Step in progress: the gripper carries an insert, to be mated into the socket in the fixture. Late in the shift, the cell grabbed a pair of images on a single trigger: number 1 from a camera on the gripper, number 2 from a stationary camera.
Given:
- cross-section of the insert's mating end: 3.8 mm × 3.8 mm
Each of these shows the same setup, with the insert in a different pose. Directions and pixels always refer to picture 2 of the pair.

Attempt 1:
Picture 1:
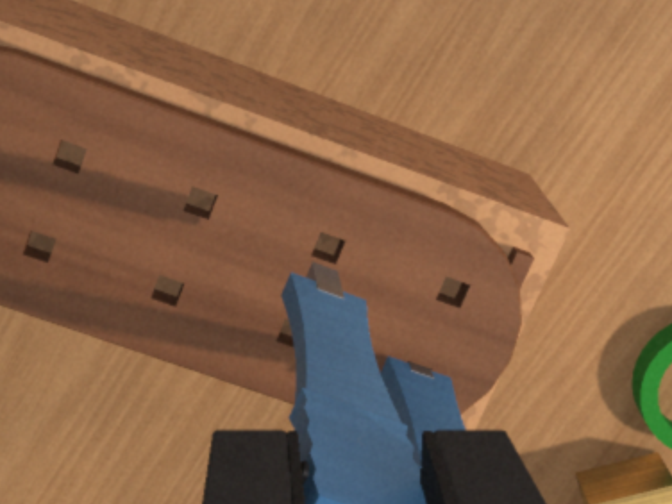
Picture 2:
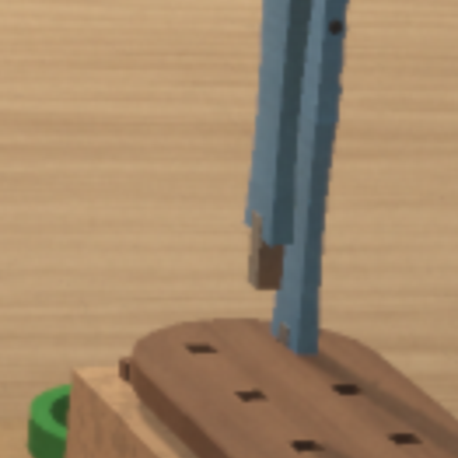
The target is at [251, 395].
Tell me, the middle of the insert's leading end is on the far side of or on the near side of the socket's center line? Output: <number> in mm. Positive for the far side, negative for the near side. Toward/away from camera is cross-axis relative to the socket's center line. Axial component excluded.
-3
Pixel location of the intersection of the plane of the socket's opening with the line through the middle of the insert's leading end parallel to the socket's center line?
[255, 402]
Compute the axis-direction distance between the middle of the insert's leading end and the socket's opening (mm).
18 mm

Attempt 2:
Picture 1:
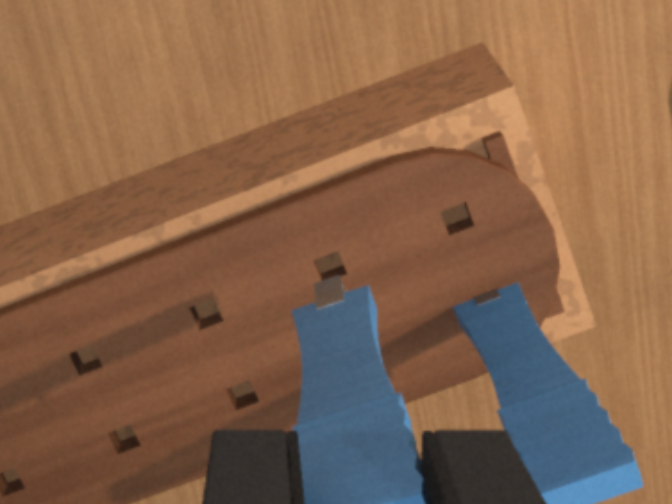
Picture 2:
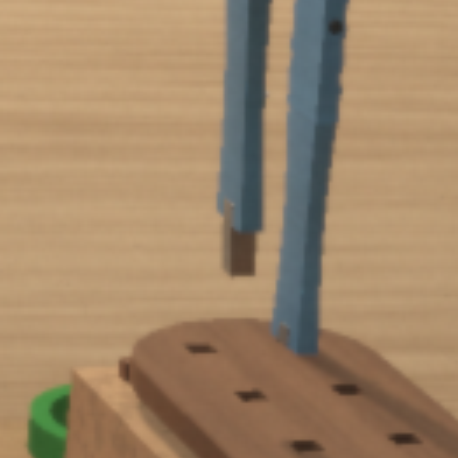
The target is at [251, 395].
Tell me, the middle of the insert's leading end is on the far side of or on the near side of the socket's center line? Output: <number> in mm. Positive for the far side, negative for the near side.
-1
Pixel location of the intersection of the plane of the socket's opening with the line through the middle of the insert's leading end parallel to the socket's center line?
[229, 397]
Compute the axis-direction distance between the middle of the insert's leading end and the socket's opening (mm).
19 mm

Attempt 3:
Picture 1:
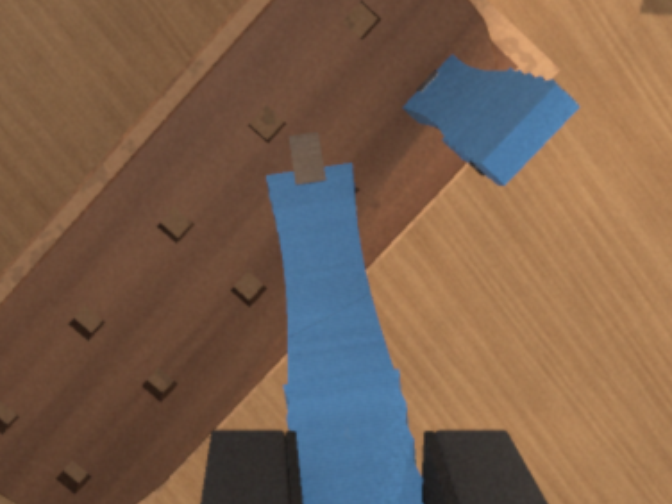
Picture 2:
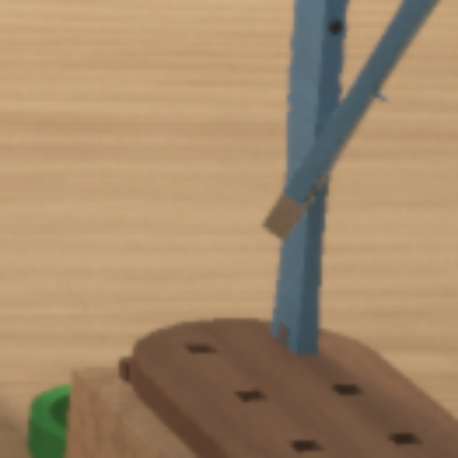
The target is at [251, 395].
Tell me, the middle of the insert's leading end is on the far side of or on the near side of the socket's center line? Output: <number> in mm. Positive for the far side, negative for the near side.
4
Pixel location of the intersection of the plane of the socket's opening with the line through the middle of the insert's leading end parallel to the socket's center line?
[263, 388]
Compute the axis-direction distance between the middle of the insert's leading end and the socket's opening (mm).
24 mm

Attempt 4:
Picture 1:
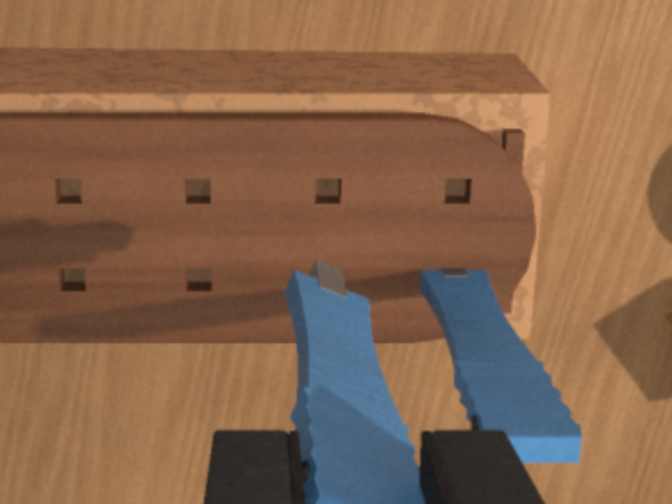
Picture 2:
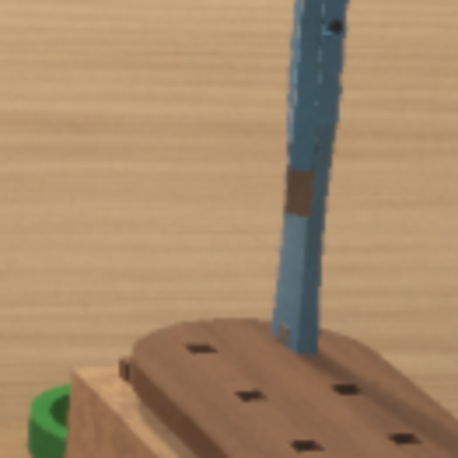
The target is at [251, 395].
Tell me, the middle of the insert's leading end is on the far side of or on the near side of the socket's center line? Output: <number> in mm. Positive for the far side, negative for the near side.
-1
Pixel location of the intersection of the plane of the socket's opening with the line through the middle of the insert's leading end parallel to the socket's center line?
[282, 400]
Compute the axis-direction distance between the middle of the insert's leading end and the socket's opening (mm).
29 mm

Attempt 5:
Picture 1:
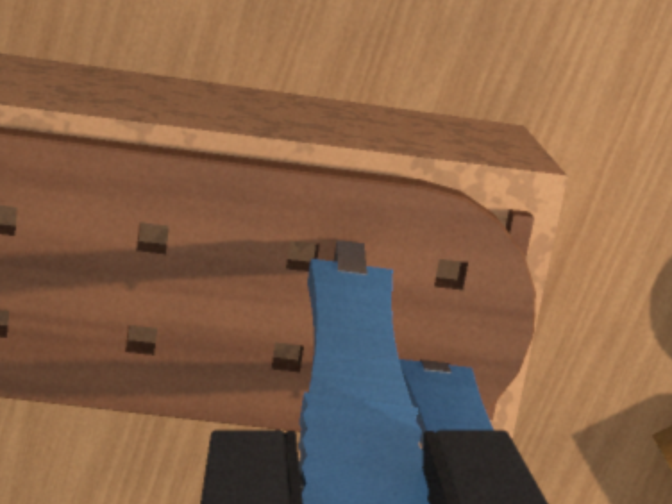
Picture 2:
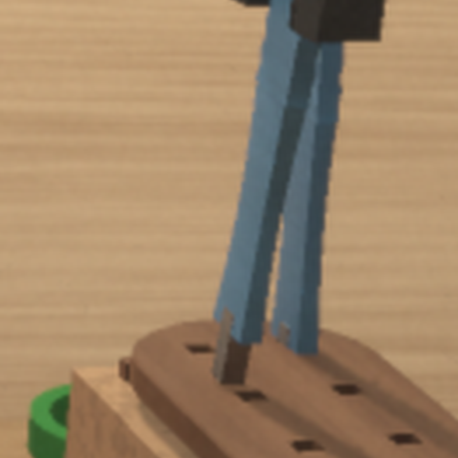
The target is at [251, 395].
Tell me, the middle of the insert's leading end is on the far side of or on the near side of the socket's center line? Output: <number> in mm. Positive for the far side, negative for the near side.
5
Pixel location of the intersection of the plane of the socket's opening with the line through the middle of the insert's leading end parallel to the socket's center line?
[227, 382]
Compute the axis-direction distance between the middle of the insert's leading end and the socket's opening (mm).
0 mm
